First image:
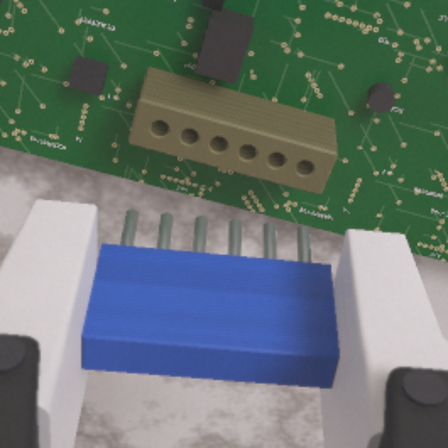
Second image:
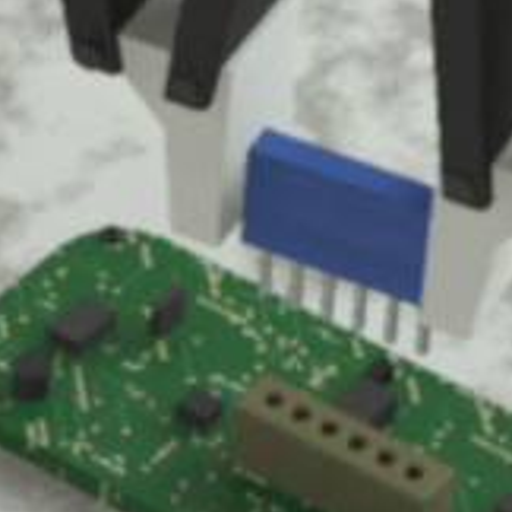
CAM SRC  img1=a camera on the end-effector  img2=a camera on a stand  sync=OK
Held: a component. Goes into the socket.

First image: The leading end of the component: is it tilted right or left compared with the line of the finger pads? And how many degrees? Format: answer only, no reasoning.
0 degrees

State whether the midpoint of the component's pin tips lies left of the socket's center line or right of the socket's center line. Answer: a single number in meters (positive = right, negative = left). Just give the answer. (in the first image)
-0.0012

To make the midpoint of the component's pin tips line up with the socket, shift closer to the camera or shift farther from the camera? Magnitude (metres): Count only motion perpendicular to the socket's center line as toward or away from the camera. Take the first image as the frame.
farther, 0.0003 m

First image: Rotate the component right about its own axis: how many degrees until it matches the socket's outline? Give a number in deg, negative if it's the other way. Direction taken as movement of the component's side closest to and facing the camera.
+10

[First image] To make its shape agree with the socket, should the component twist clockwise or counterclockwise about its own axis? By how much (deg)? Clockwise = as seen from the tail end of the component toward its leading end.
clockwise, 10 degrees

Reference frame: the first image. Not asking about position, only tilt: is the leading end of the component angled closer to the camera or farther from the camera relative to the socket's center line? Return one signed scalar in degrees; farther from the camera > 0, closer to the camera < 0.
-1
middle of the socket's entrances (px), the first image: (233, 149)
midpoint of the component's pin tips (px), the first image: (218, 222)
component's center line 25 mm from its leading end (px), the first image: (211, 344)
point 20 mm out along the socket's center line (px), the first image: (226, 220)
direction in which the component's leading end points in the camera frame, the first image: [-0.01, -0.60, 0.80]
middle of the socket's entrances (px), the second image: (342, 435)
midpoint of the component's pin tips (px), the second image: (342, 322)
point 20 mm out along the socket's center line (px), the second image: (349, 332)
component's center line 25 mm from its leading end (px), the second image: (354, 190)
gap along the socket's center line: 0.0211 m
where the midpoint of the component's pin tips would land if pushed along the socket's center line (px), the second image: (335, 431)
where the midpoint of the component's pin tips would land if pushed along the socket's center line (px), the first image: (226, 147)
